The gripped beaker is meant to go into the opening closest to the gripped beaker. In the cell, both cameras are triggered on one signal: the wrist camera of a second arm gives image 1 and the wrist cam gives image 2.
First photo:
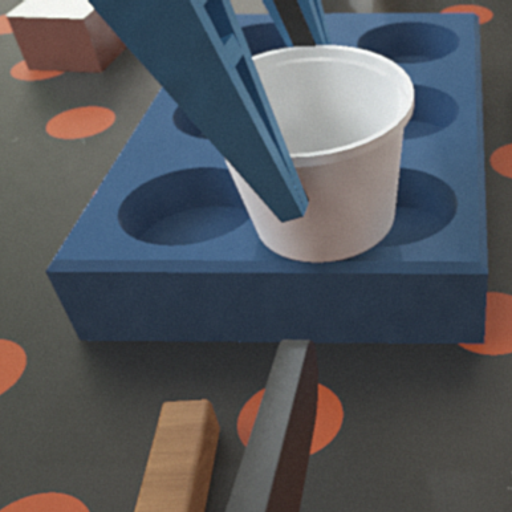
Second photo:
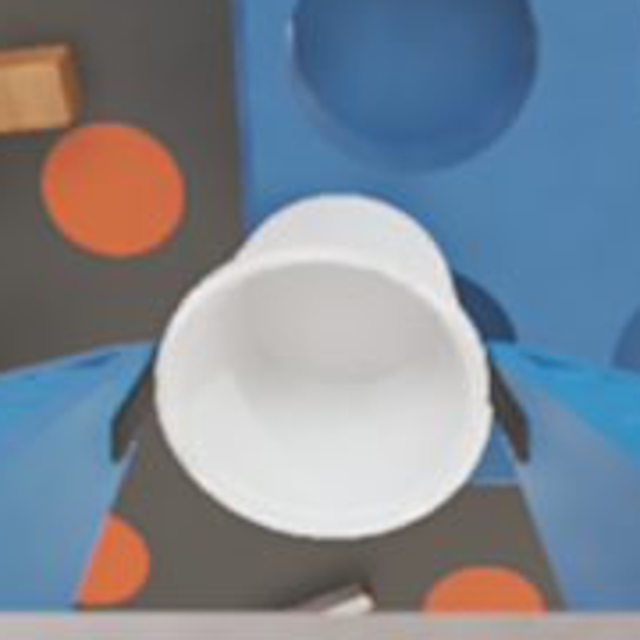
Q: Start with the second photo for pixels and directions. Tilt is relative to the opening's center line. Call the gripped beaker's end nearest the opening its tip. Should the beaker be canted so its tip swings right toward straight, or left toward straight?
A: Left

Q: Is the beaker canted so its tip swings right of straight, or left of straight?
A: Right

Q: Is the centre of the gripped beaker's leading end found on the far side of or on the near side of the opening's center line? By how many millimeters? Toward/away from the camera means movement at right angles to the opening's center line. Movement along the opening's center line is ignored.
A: 12 mm to the near side

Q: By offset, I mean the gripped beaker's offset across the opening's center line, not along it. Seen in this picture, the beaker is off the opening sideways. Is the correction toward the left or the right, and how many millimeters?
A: Toward the right, 10 mm

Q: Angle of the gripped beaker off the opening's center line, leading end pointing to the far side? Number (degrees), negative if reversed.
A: 0
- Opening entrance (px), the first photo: (387, 204)
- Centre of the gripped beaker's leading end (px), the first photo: (325, 216)
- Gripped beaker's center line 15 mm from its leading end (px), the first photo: (316, 156)
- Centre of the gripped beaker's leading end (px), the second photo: (342, 295)
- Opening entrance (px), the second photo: (408, 363)
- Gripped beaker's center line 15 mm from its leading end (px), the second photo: (332, 349)
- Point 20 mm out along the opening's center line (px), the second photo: (410, 439)
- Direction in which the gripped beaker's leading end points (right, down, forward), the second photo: [0.11, -0.50, 0.86]
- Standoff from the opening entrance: 3 mm
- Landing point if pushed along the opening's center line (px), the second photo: (343, 286)
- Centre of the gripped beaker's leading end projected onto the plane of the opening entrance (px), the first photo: (327, 227)

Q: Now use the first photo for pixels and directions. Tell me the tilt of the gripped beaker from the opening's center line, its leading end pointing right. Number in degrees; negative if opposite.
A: 1

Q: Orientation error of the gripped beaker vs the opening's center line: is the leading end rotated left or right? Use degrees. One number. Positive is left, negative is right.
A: -1

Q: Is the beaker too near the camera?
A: Yes

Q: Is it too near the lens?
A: Yes
